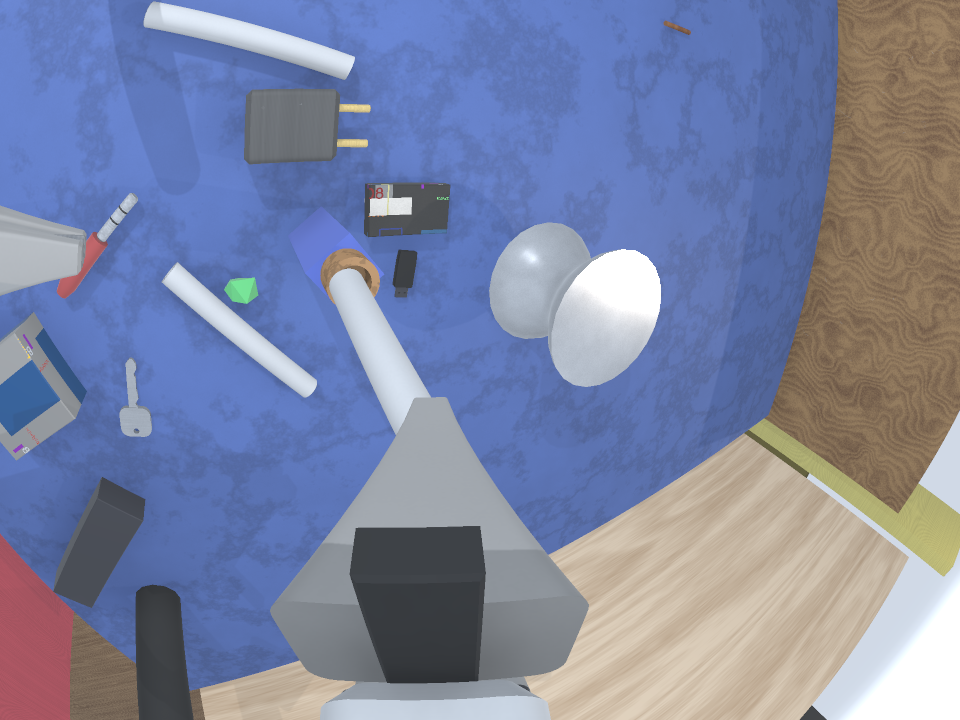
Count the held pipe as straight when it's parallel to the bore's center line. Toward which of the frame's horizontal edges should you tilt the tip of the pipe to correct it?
Toward the bottom edge
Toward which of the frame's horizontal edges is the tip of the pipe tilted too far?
Toward the top edge
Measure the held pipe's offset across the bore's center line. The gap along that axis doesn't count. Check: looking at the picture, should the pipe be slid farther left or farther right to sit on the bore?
Farther right
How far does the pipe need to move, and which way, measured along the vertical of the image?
1.1 mm toward the bottom
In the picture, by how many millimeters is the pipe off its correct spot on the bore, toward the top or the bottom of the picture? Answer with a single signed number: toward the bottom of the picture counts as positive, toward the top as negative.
-1.1 mm
